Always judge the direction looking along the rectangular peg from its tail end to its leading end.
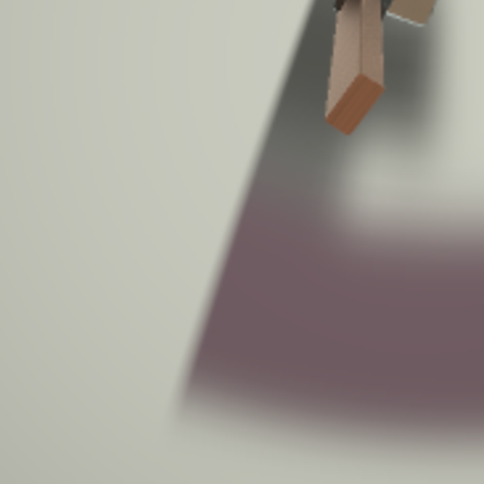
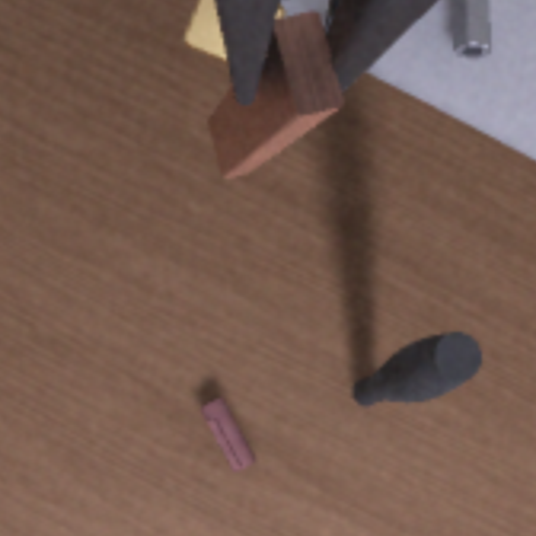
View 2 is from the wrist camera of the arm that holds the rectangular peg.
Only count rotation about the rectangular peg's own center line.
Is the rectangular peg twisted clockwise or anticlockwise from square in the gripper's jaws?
Anticlockwise
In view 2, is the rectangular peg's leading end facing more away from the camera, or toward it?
Away
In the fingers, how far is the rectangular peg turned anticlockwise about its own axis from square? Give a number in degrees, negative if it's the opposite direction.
16
